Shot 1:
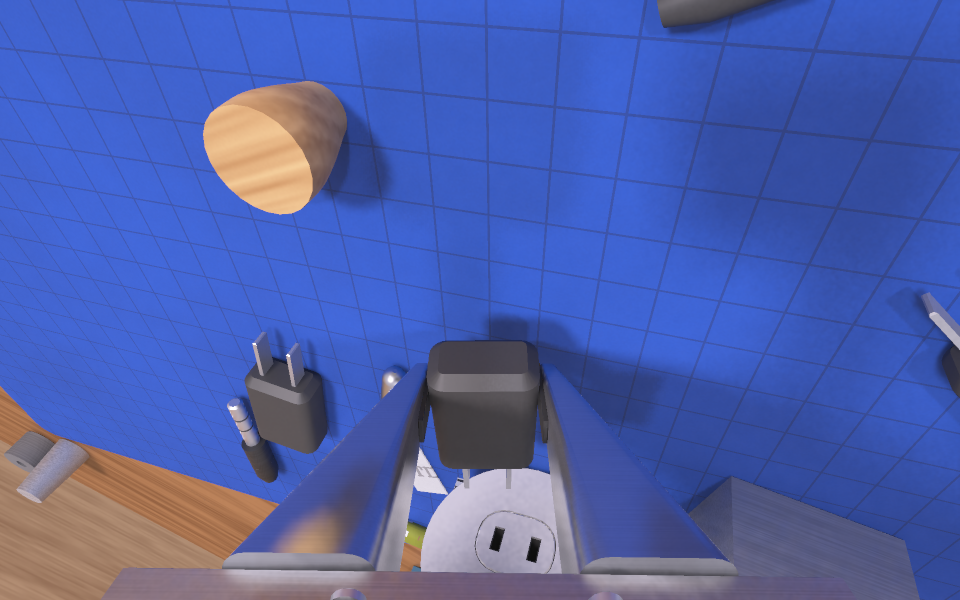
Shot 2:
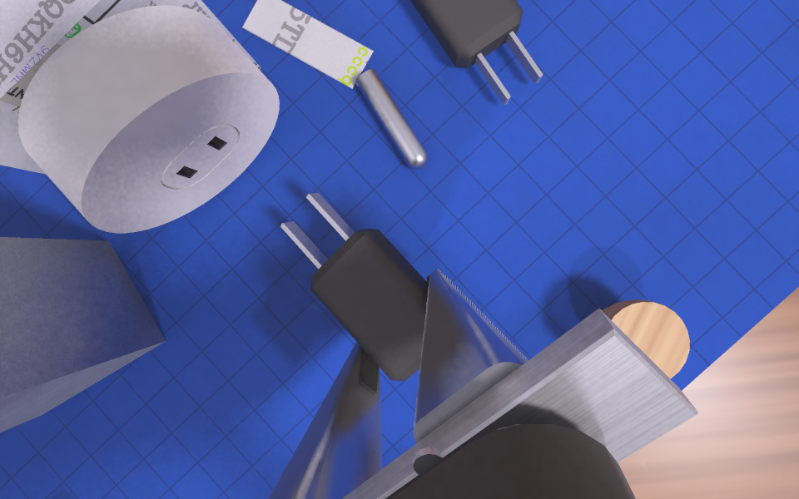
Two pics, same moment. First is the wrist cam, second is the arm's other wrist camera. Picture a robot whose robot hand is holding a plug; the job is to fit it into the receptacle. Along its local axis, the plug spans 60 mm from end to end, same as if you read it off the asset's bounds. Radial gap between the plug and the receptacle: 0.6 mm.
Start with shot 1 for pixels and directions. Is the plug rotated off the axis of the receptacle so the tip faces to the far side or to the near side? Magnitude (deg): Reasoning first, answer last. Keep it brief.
Tip at (487, 479)
50 mm back along its center line: (484, 382)
If it were straight, that would be at (486, 376)
The difference has a component of 6.2 px to the near side
At about 3.2 px/mm, that's 6.2 / 3.2 = 1.9 mm
Its rear end leans asin(1.9 / 50) = 2° that way, so its tip points to the far side
=> far side, 2°
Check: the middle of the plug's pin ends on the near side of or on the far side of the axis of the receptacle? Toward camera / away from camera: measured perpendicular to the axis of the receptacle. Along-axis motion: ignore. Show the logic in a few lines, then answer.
Shot 1: tip at (487, 479), receptacle at (515, 544)
Shot 2: tip at (298, 208), receptacle at (202, 157)
Let g be the gap along the axis, d the offset away from shot 1's camera, and s the offset to the right in shot 1
s ≈ -9.4 mm
In shot 1 it looks 17.4 mm out along the axis: 0.4 g + 0.92 d + 0.05 s = 17.4
In shot 2 it looks 28.1 mm out along the axis: 0.9 g + 0.39 d + 0.19 s = 28.1
Solving: g = 30.5 mm, d = 6.1 mm
=> far side
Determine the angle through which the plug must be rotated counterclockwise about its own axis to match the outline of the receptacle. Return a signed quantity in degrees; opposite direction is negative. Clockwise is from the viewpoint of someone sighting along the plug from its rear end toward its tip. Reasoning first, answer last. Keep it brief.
Across its tip, its midline runs from (464, 479) to (510, 479)
Matched to the receptacle, that would run from (465, 473) to (510, 485)
So it's rolled about 16° counterclockwise
=> -16
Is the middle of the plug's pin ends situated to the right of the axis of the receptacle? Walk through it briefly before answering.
Tip at (487, 479), receptacle at (515, 544)
Gap along the axis ≈ 30.4 mm
Pushed straight in, it lands at (488, 524)
Its miss has a component of 27.4 px left
Scale that way ≈ 2.93 px/mm
Offset = 27.4 / 2.93 = 9.4 mm
=> no
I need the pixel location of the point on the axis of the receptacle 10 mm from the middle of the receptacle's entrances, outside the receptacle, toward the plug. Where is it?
(516, 530)
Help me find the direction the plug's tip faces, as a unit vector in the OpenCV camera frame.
[0.03, 0.71, 0.71]
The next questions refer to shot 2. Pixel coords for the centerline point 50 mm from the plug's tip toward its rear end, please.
(409, 330)
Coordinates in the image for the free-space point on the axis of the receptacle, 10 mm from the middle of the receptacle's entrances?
(224, 182)
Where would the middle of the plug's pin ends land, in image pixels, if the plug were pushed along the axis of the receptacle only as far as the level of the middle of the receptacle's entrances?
(233, 137)
